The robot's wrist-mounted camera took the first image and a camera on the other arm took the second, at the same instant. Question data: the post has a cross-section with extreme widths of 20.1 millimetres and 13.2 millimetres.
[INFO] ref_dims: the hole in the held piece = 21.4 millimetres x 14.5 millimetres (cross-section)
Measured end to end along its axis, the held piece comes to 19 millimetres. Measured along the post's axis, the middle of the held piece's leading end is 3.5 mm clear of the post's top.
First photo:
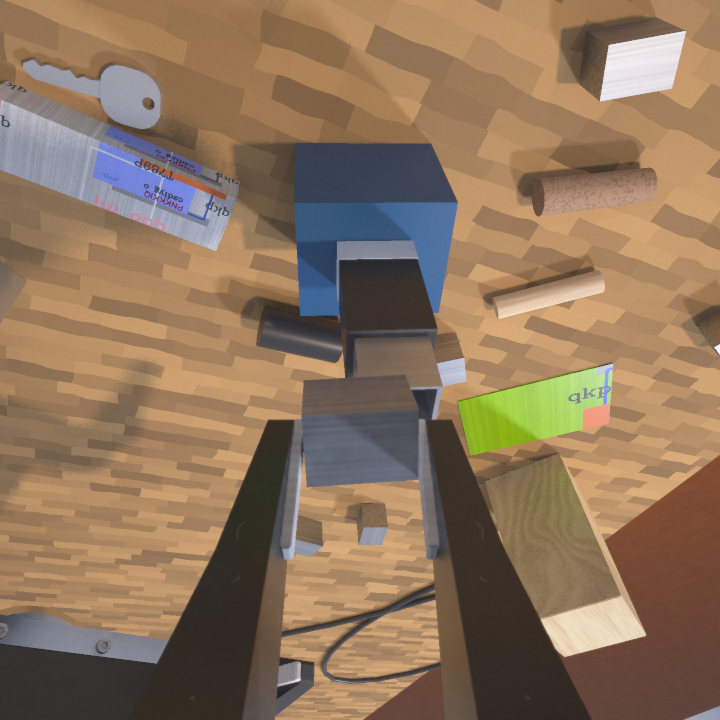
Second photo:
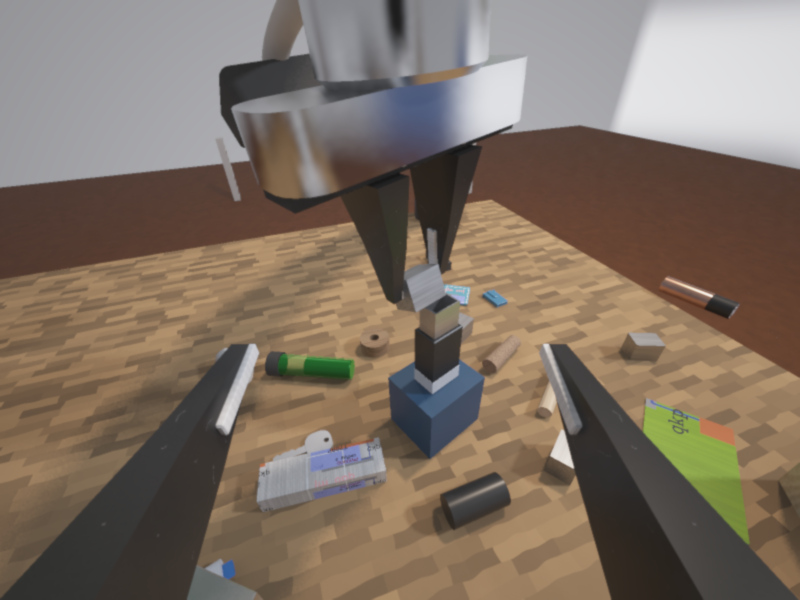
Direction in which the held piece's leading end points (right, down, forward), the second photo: [0.29, 0.91, 0.31]
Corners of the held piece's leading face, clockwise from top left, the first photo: (303,379), (405,374), (405,436), (308,442)
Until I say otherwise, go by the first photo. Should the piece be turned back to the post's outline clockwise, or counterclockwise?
clockwise
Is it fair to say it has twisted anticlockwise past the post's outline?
Yes
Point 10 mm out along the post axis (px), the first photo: (405,438)
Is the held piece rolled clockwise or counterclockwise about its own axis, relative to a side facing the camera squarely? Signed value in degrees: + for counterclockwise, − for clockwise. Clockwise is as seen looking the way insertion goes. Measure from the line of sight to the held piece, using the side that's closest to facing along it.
-5
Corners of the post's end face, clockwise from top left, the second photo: (419,304), (444,291), (460,300), (435,314)
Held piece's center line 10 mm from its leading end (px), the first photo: (358,429)
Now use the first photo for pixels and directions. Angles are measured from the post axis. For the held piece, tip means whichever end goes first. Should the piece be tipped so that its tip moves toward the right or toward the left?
Its tip should move toward the right.
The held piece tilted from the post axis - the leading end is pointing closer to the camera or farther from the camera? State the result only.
Farther
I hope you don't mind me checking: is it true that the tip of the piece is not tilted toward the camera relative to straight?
Yes
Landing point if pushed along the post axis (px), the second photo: (421,307)
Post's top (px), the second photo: (440,302)
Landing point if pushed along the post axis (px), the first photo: (354,398)
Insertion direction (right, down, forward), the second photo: [0.03, 0.81, 0.59]
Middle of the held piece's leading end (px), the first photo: (355,409)
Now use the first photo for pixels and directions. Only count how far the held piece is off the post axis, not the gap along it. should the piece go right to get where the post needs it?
yes
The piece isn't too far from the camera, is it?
No, it isn't.
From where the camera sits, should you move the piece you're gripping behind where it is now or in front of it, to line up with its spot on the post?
Behind
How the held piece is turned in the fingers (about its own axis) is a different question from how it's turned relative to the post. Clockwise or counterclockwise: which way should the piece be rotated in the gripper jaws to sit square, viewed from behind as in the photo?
Clockwise
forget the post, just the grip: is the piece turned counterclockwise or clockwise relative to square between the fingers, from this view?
counterclockwise
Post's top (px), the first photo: (399,406)
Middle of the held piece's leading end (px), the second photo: (421,302)
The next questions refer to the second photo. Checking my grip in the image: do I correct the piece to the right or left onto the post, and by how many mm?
Right, 10 mm
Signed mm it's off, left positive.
10 mm
